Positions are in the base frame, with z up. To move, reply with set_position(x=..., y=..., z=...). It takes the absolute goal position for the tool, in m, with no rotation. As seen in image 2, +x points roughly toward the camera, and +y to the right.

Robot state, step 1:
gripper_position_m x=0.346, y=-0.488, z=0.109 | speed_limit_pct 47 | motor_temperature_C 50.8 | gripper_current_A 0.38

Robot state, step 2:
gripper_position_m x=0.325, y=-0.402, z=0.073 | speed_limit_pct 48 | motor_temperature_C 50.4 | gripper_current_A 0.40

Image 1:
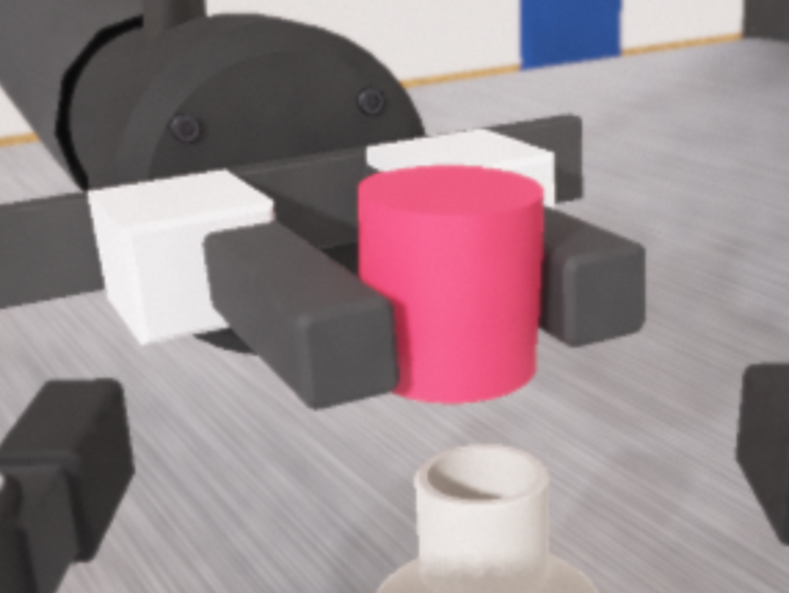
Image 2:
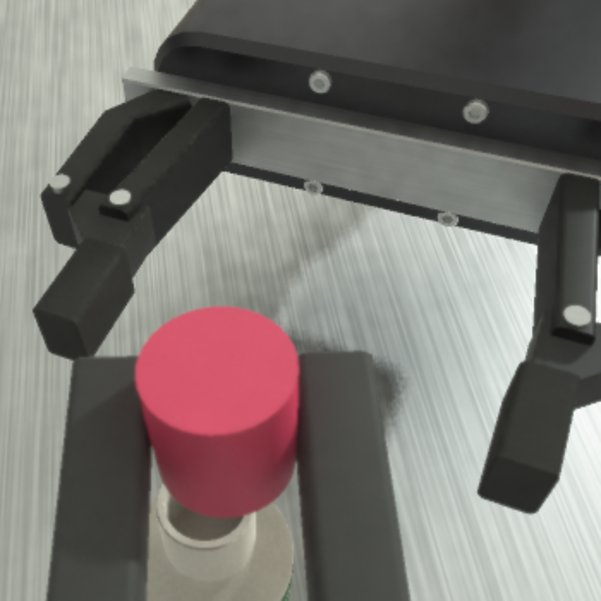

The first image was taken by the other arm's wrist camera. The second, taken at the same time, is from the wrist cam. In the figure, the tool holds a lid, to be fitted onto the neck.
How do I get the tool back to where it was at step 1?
set_position(x=0.346, y=-0.488, z=0.109)
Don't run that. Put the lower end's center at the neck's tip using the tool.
set_position(x=0.325, y=-0.406, z=0.055)
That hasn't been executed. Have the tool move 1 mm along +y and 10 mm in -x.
set_position(x=0.315, y=-0.401, z=0.073)
